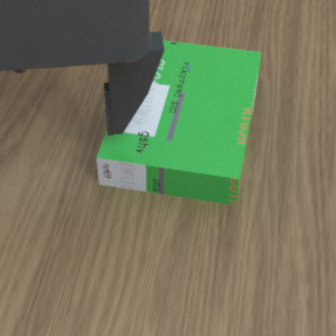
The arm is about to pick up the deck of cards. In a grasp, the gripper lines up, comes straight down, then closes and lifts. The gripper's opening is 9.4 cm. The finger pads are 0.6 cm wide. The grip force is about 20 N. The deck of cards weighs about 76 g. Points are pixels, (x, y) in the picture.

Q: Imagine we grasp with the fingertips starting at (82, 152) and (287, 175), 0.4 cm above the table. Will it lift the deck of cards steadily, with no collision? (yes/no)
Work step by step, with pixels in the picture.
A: Way in: clear.
The fingers overlap it by 1.4 cm from their tips.
Width at the pads: 6.2 cm
Once gripped, the pads press on it head-on.
Weight: about 76 g
Center of mass: (184, 114), 2.7 cm horizontally from the middle of where it's gripped
The pads can hold that.
Answer: yes
